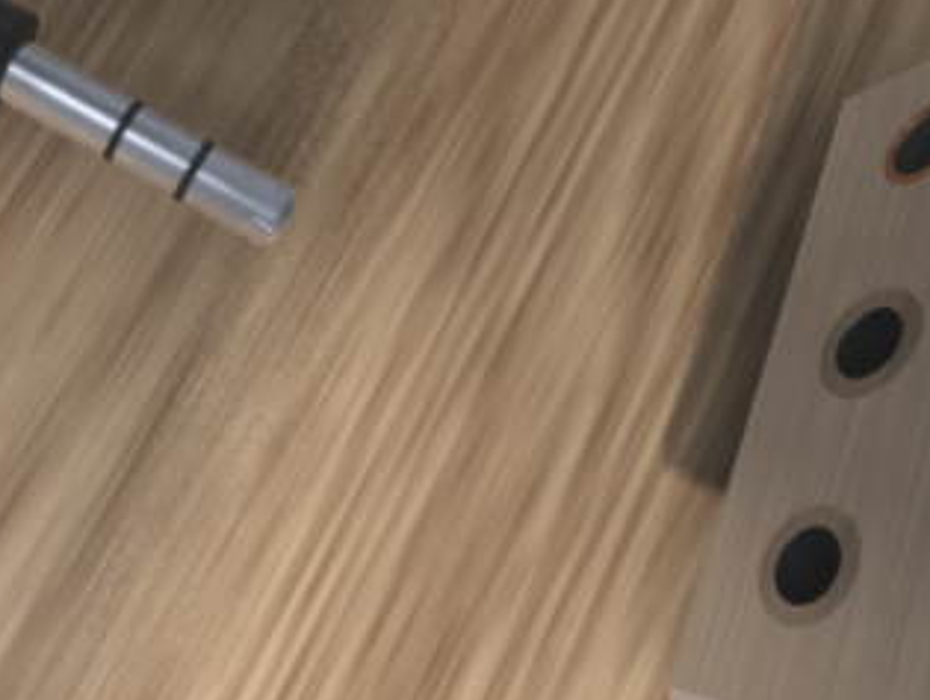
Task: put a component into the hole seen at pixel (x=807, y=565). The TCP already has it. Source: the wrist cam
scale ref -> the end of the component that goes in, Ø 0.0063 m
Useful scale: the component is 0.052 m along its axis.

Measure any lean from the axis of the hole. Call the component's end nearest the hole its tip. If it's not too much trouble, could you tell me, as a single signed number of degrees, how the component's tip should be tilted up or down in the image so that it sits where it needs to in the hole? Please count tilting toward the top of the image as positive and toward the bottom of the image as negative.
+5°
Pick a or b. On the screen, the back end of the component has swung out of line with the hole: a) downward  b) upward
b
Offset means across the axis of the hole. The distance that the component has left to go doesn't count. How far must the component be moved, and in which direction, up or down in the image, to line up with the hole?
8 mm down
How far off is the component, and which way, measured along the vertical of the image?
8 mm toward the top
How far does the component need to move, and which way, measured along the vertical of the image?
8 mm toward the bottom
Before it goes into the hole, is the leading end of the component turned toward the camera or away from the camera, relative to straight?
toward
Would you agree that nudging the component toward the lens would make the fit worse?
No
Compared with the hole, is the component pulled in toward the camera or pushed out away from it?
Pushed out
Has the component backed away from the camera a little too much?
Yes
